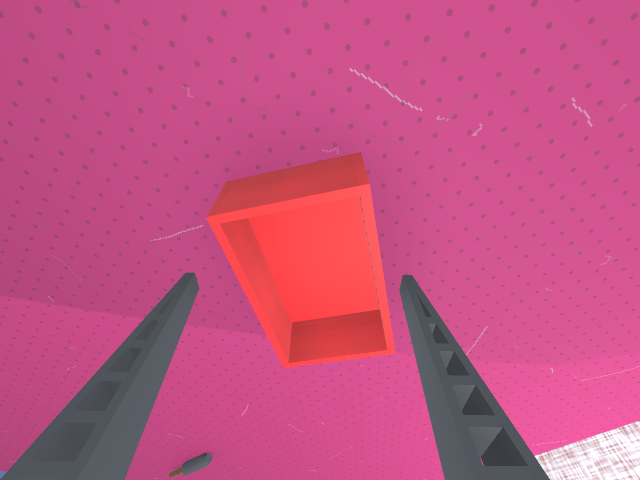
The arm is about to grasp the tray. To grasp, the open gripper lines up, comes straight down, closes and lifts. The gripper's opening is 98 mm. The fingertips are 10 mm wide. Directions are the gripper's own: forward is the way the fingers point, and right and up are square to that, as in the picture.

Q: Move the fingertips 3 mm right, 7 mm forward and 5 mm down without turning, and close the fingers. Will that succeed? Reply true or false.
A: true

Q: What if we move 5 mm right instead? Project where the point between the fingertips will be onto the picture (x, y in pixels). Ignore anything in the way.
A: (308, 281)
